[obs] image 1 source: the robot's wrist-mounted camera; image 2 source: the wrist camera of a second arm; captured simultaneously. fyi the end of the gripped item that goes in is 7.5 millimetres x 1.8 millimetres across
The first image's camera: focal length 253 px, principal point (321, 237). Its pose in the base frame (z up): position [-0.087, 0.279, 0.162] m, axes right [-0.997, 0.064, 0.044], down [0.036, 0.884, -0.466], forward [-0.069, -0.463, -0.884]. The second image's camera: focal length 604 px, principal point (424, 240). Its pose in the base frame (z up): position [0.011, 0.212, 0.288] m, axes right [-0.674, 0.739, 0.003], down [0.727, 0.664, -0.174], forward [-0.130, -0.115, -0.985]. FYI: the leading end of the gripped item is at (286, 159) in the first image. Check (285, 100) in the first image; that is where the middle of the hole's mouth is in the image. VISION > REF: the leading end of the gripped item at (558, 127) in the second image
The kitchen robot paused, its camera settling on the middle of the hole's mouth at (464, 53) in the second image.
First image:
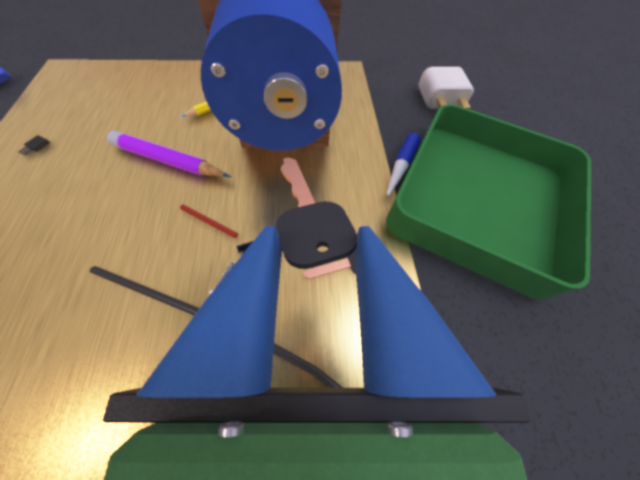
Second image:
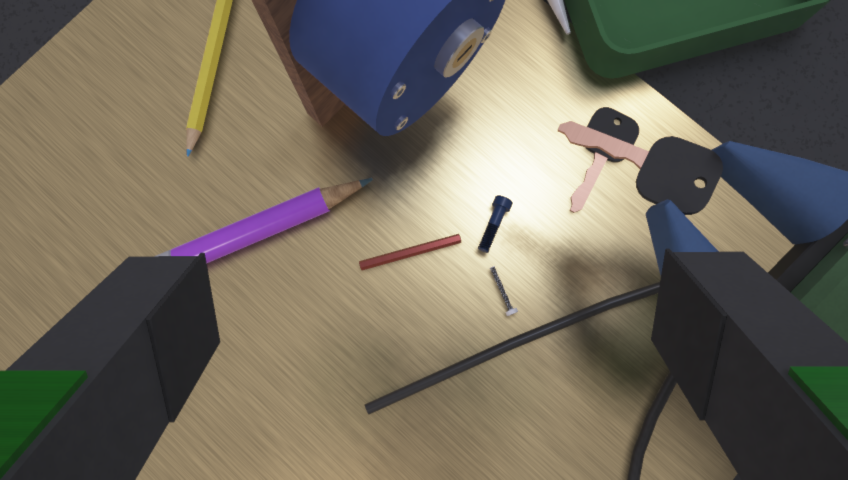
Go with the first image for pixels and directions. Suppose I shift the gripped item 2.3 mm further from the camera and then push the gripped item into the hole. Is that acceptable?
No. Tilt the gripped item's tail end 13° to the left and 13° further from the camera, pivoting on its tip. Twist it 3° clockwise, as seen from its tail end. Then make that move, and push it straight in.
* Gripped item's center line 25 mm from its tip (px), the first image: (300, 195)
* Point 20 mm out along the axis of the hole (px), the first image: (285, 125)
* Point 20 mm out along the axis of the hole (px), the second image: (504, 87)
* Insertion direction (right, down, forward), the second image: [-0.74, -0.66, 0.12]
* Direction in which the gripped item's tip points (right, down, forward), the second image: [-0.86, -0.42, 0.28]
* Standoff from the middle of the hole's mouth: 45.2 mm
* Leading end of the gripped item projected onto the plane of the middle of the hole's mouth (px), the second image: (465, 49)
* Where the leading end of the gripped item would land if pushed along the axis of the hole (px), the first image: (286, 95)
